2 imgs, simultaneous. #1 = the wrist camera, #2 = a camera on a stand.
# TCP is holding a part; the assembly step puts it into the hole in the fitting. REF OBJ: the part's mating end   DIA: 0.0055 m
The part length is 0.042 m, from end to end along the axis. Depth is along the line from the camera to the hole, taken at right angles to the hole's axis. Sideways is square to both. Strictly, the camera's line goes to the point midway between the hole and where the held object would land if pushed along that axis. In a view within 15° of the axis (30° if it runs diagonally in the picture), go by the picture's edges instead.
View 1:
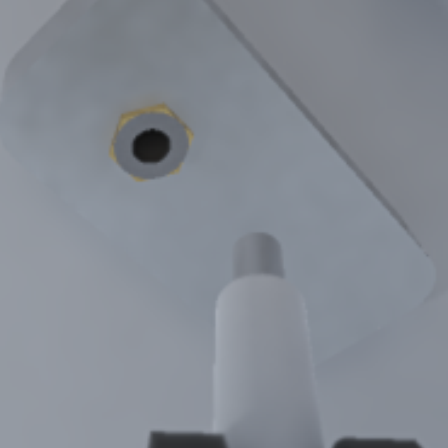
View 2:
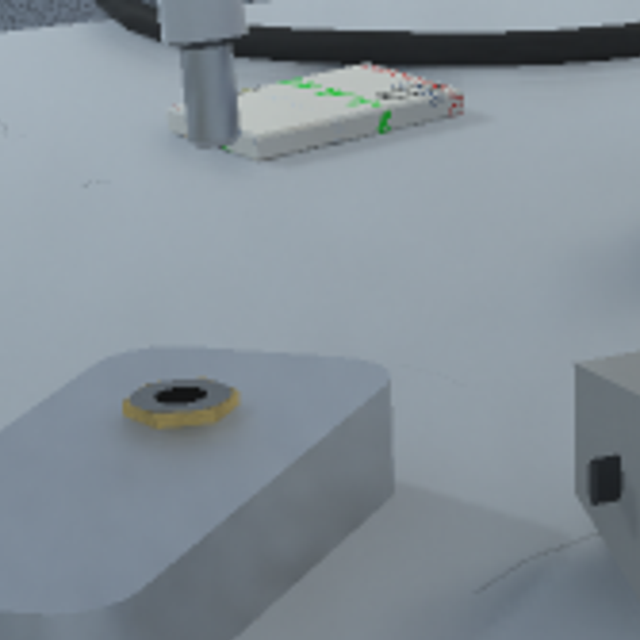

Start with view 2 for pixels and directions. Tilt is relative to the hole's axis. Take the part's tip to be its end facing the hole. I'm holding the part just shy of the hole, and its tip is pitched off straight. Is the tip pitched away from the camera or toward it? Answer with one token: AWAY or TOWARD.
TOWARD

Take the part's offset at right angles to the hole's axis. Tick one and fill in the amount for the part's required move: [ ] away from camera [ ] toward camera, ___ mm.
Away from camera, 7.8 mm

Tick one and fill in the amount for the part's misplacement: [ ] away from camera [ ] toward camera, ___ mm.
Toward camera, 7.8 mm

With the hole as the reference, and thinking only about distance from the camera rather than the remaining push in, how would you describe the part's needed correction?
Further from the camera

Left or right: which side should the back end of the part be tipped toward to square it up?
Right

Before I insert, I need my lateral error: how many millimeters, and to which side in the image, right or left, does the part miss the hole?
5.3 mm, right
